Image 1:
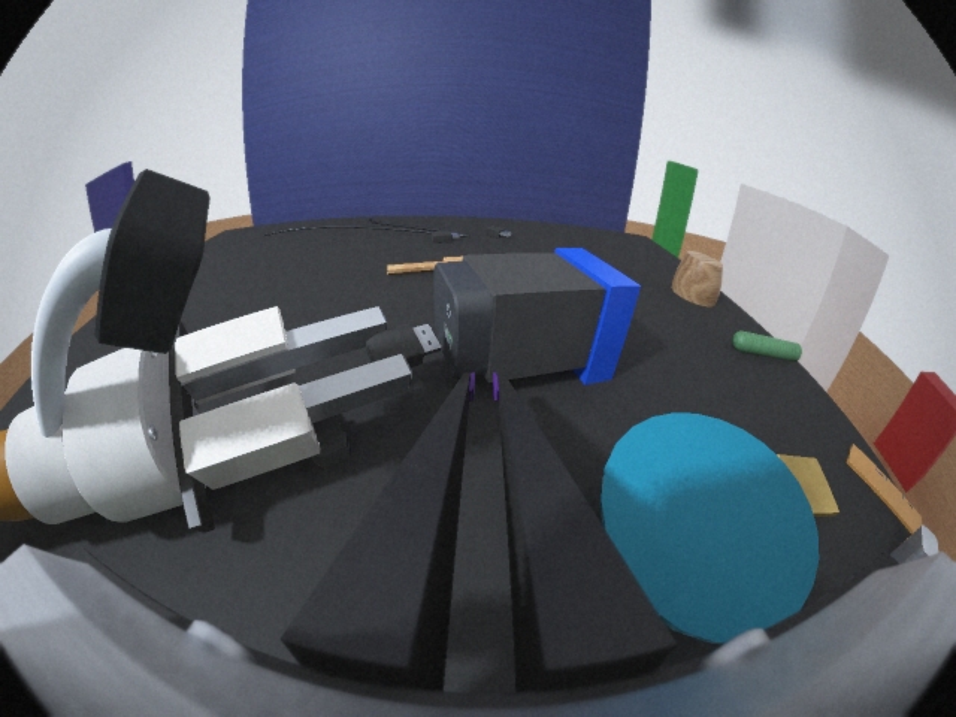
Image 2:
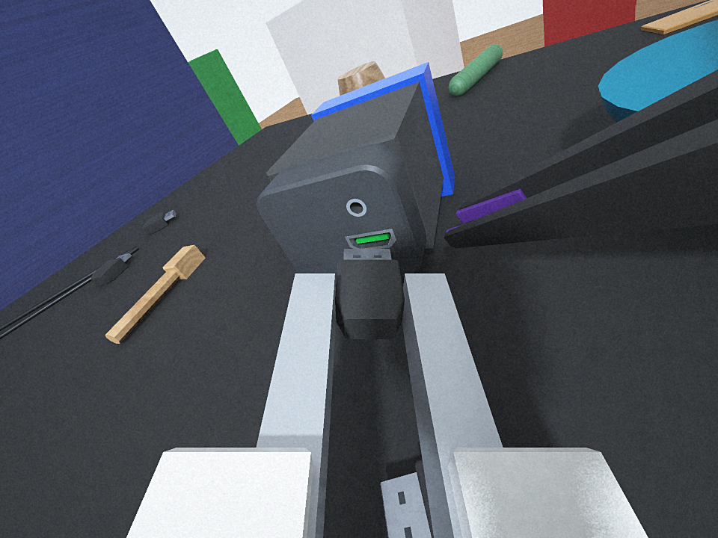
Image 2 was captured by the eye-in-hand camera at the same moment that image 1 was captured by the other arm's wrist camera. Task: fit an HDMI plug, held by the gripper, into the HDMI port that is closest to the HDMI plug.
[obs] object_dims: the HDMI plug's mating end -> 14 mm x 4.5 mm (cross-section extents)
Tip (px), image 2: (366, 254)
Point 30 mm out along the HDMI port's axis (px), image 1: (382, 344)
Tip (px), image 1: (434, 338)

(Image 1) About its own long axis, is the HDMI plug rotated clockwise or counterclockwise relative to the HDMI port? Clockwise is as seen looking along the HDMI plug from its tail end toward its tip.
Clockwise

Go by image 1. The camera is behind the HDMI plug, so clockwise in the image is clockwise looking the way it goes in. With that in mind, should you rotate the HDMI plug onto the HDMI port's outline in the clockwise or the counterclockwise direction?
Rotate it in the counterclockwise direction.
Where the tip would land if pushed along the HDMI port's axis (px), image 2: (371, 241)
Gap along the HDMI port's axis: 6.4 mm

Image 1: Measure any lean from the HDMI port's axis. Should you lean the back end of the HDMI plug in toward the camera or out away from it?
away

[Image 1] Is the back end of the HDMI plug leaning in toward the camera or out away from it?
toward
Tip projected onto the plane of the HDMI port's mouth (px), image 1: (448, 336)
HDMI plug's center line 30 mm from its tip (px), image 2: (370, 328)
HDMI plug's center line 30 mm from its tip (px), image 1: (371, 356)
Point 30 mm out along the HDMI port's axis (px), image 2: (345, 313)
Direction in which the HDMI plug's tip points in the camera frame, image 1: [0.84, -0.28, 0.47]
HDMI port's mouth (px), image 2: (371, 241)
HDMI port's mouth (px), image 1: (448, 336)

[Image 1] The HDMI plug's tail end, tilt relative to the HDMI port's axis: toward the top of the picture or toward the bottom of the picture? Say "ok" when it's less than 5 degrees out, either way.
Down
